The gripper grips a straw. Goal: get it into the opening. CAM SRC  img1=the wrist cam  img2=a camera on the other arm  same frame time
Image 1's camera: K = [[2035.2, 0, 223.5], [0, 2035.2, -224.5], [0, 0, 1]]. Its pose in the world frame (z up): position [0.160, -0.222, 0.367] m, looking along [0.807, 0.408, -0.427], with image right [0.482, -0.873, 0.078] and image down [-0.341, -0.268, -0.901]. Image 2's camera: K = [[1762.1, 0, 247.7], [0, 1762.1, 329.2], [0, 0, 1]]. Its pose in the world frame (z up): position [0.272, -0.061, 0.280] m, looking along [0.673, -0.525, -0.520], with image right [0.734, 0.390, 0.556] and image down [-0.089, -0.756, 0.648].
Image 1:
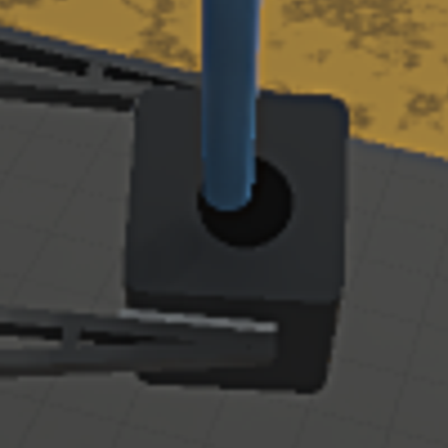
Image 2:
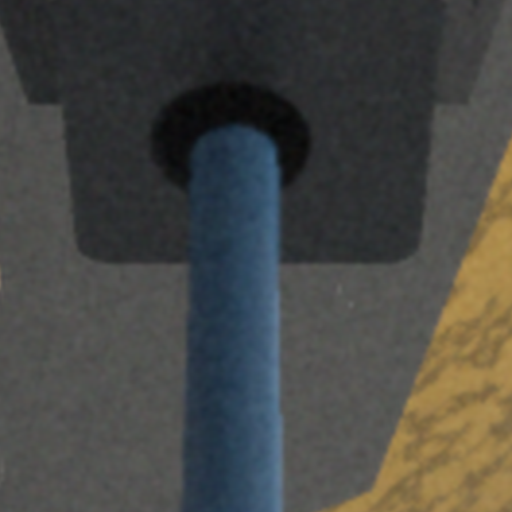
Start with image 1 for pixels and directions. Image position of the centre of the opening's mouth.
(245, 201)
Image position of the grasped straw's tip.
(227, 187)
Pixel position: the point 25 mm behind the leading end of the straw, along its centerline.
(228, 119)
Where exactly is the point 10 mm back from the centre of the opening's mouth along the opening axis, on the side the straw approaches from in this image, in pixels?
(246, 176)
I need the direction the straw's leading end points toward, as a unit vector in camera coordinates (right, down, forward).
[-0.01, 0.52, 0.86]
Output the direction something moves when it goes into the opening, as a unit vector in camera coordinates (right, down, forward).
[0.00, 0.52, 0.86]
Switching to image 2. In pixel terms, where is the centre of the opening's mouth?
(230, 144)
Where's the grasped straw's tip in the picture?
(233, 158)
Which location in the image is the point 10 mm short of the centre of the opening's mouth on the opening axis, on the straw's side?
(229, 231)
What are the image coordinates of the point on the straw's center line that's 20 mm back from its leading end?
(232, 349)
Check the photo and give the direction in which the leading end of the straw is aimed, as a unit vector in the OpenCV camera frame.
[0.00, -0.75, 0.66]
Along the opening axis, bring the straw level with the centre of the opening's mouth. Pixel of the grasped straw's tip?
(234, 121)
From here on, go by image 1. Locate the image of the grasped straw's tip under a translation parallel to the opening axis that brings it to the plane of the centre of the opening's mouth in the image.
(227, 198)
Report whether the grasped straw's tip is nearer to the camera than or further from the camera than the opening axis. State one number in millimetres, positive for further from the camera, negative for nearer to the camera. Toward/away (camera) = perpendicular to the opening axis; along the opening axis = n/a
+0.4
